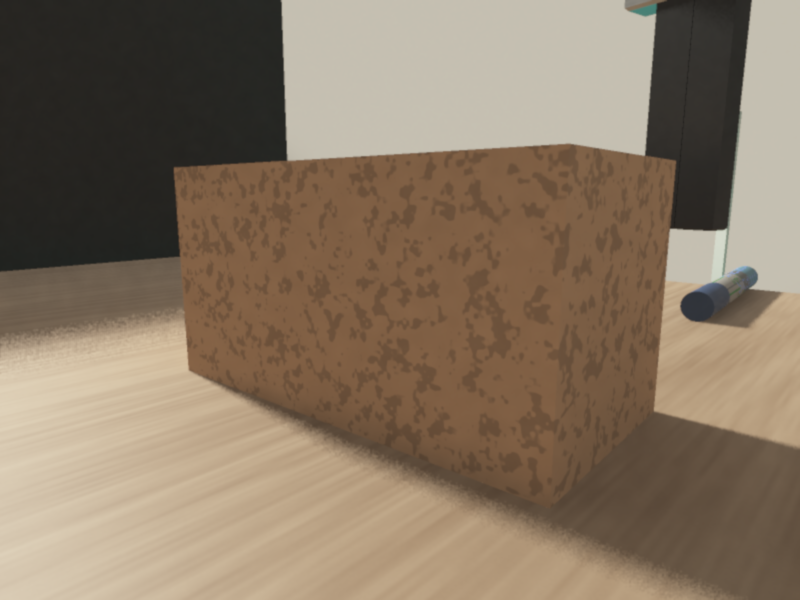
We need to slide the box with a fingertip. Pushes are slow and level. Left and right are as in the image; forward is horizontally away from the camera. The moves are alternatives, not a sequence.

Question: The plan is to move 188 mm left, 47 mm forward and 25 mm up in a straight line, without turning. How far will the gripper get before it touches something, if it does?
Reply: About 52 mm

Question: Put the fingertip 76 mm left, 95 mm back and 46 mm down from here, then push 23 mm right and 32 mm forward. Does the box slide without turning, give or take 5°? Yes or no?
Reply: No

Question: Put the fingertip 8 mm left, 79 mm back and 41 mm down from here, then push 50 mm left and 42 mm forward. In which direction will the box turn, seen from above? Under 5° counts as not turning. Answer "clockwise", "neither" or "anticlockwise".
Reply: neither

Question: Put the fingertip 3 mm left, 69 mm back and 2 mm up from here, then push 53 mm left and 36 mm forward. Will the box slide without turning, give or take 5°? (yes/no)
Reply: yes

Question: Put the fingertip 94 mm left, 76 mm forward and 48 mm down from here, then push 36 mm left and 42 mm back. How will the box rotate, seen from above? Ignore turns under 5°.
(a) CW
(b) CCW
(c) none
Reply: b

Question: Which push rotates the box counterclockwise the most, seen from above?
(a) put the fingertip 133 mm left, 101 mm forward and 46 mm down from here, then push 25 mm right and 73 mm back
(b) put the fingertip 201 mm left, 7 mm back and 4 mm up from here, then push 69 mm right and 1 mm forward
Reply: (a)

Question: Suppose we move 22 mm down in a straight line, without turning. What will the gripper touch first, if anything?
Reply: Nothing

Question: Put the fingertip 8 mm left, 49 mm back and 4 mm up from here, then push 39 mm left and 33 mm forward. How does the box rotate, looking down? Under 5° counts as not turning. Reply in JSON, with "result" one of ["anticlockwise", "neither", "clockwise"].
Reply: {"result": "anticlockwise"}

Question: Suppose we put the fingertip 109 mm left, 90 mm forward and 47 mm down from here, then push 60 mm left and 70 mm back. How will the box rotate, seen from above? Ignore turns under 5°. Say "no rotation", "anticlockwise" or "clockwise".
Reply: anticlockwise
